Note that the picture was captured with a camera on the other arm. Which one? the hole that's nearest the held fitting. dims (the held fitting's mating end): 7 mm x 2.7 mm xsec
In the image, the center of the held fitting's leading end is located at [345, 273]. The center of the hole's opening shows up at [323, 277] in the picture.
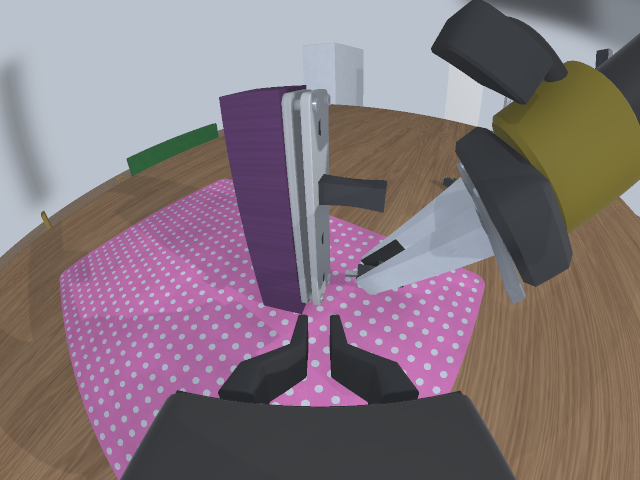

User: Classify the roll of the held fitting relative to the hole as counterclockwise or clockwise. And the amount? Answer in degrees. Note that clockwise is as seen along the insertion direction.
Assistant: Unclear from this view: probably between 10.0° counterclockwise and 56.0° counterclockwise. A closer look or another angle would help.
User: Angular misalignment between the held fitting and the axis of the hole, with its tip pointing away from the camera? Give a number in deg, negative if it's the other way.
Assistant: -4.9
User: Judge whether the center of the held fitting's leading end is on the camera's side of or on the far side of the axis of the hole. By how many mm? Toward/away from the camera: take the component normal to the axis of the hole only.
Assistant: Hard to tell from this view: probably between 4.0 mm to the camera's side and 11.0 mm to the far side. I'd look again from closer, or from another side.
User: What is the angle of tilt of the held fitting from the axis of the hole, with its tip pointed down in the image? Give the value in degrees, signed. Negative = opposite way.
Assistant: +4.7
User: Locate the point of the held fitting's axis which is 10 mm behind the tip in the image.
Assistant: [360, 274]
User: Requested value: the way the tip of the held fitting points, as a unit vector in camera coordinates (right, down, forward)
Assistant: [-0.99, -0.07, 0.13]
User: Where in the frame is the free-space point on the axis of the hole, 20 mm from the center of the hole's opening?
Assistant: [353, 282]
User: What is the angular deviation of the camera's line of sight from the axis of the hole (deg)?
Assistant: 79.1°
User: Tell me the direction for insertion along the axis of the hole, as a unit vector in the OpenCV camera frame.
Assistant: [-0.96, -0.14, 0.23]
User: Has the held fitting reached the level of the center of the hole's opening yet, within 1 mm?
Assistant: No
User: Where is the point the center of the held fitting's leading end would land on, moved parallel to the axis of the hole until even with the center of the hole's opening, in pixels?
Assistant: [326, 270]
